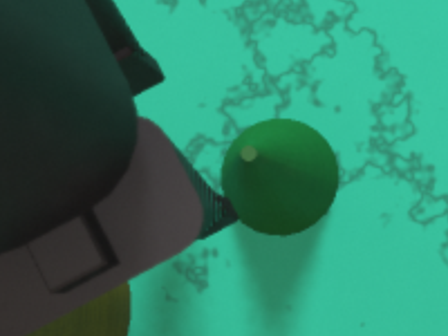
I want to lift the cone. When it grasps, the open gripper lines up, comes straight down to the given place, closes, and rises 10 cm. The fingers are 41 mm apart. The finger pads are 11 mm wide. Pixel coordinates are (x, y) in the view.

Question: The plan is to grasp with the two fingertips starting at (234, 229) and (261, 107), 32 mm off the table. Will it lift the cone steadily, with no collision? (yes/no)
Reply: yes
